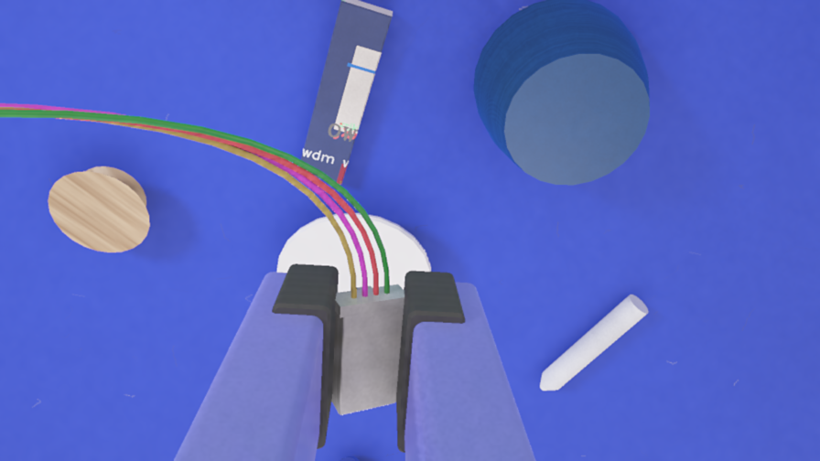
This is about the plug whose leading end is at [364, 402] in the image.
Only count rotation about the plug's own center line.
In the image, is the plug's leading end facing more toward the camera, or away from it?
away
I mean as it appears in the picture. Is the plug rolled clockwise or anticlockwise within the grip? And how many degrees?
24° anticlockwise
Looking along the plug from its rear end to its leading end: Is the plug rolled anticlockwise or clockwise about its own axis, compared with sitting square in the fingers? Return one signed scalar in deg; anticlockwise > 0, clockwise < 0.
+24
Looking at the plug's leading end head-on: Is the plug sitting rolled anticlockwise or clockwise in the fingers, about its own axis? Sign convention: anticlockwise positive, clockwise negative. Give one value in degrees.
-24
